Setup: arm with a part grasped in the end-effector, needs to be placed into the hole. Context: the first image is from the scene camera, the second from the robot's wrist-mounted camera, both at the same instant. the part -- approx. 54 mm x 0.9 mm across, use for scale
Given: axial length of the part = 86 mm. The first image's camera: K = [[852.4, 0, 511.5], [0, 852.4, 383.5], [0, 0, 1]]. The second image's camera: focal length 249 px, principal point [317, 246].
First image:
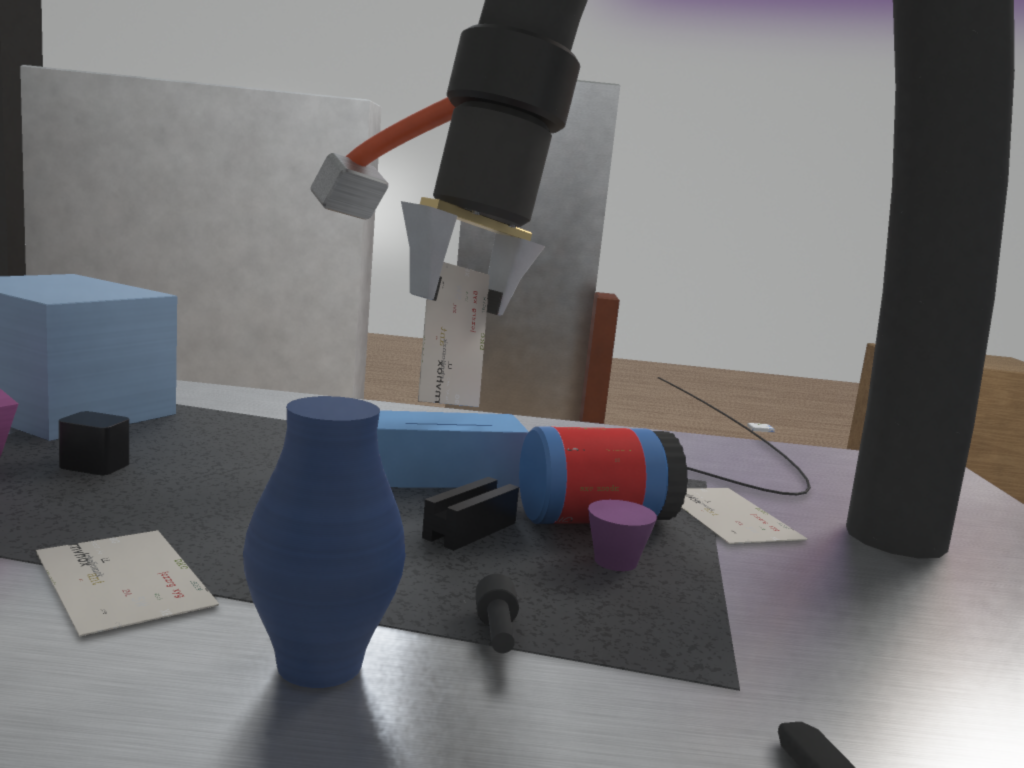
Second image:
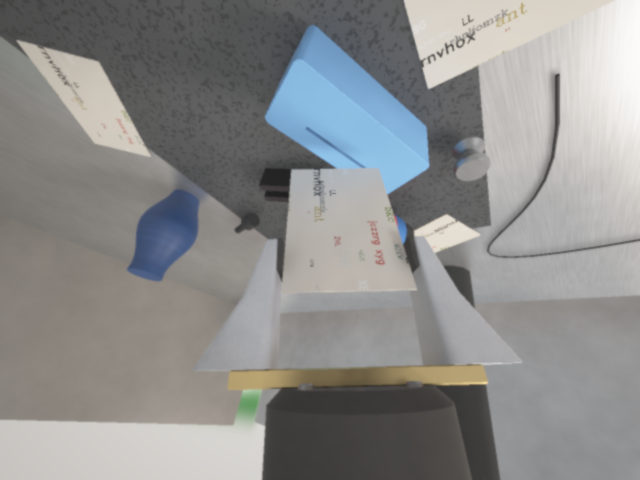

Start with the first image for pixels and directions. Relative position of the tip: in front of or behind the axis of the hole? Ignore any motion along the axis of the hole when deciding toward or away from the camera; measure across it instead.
In front

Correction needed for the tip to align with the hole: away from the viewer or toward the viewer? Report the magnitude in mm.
2.9 mm away

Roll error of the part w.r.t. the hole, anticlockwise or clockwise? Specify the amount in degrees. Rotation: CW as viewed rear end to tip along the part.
35° anticlockwise

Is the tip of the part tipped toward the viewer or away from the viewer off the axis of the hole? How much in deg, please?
15° toward

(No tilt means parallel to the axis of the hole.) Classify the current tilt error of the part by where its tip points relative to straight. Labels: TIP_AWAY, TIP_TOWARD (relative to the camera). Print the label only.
TIP_TOWARD

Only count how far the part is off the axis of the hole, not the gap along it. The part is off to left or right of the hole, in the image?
Left
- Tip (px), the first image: [449, 404]
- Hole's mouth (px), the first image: [449, 424]
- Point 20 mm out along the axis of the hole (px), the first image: [452, 393]
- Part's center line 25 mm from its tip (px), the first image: [452, 364]
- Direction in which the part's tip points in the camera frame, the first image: [-0.08, 1.00, -0.05]
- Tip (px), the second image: [335, 169]
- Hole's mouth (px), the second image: [342, 152]
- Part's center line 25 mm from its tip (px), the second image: [338, 194]
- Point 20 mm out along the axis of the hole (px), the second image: [338, 175]
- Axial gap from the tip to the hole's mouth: 13.8 mm
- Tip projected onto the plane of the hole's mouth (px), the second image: [337, 153]
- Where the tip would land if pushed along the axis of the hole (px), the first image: [447, 425]
